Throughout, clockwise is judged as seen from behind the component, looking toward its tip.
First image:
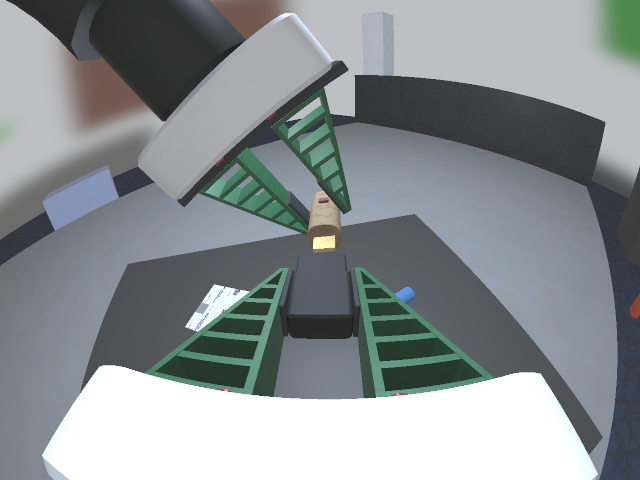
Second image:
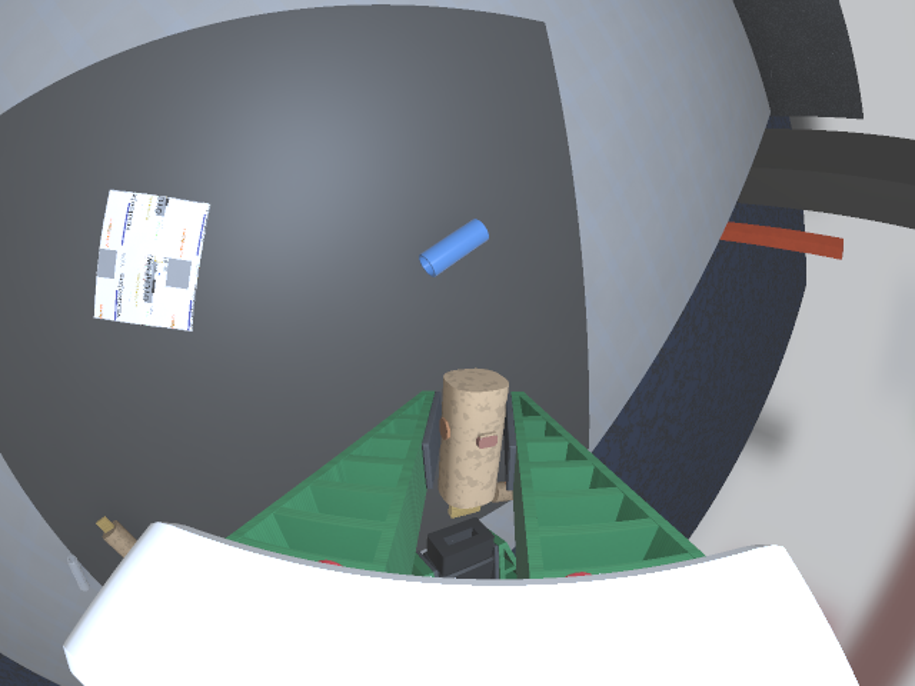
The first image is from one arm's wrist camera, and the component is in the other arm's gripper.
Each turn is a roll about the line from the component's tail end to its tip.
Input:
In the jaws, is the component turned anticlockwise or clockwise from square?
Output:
Anticlockwise
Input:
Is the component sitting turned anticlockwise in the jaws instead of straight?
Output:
Yes
